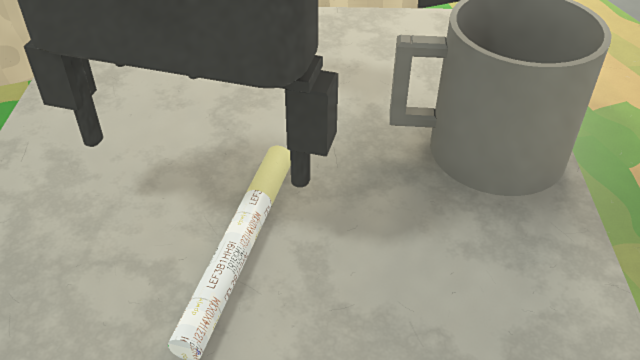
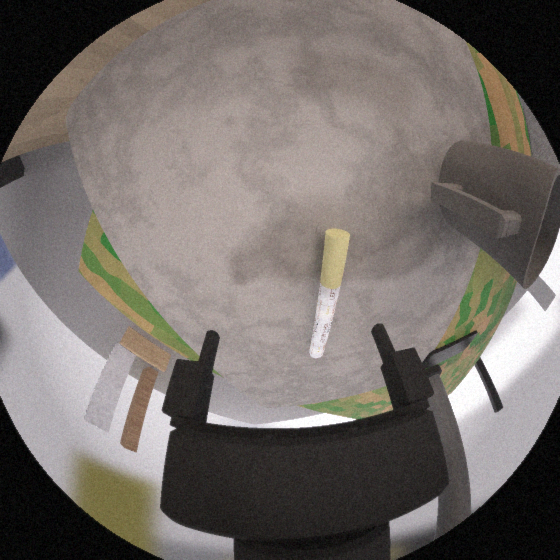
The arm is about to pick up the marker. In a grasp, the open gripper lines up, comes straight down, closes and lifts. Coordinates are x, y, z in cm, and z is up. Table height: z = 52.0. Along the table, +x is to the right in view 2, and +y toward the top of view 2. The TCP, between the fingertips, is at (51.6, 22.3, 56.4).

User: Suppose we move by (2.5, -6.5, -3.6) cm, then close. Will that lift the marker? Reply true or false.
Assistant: true

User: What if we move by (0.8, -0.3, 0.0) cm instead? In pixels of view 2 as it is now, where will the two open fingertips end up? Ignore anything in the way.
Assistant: (232, 337) and (379, 329)

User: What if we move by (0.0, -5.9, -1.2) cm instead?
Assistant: (236, 360) and (346, 356)

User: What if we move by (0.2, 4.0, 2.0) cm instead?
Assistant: (197, 316) and (410, 307)

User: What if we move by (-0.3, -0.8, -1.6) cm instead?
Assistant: (221, 323) and (358, 319)
